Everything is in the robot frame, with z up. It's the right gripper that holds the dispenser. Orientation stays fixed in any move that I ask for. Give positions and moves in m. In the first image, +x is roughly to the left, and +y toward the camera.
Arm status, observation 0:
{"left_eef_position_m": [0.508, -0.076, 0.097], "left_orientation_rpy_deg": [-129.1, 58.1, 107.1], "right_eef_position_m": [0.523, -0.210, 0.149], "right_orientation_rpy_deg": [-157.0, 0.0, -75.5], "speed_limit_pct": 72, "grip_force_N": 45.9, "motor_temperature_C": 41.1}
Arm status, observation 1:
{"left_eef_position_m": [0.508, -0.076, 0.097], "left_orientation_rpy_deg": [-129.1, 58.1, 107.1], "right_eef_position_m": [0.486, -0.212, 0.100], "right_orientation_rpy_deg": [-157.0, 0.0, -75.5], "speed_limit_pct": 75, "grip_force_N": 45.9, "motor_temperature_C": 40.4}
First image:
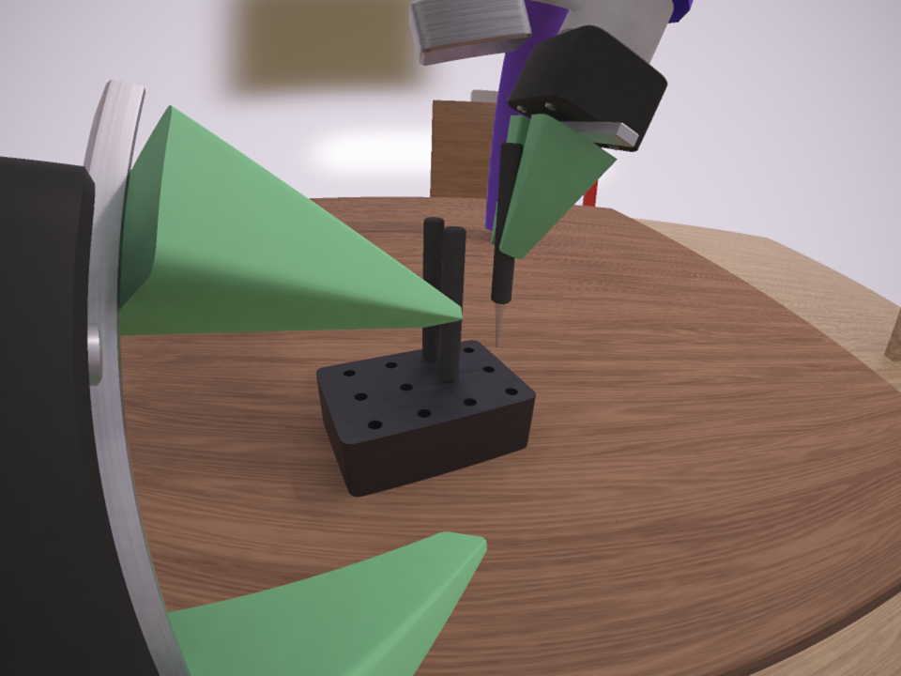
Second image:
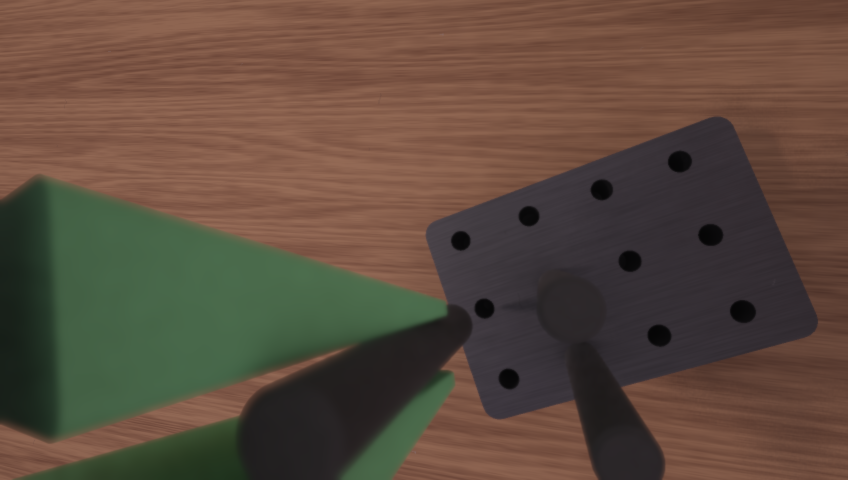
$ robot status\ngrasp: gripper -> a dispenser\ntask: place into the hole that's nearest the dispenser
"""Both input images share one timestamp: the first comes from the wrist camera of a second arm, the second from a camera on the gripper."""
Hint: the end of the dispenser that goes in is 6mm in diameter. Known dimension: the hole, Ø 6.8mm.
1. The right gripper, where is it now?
[0.486, -0.212, 0.100]
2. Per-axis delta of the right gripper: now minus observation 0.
[-0.037, -0.002, -0.049]
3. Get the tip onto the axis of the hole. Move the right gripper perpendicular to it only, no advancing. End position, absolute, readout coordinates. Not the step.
[0.489, -0.211, 0.100]
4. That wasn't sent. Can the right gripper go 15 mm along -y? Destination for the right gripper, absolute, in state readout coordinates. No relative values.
[0.486, -0.227, 0.100]
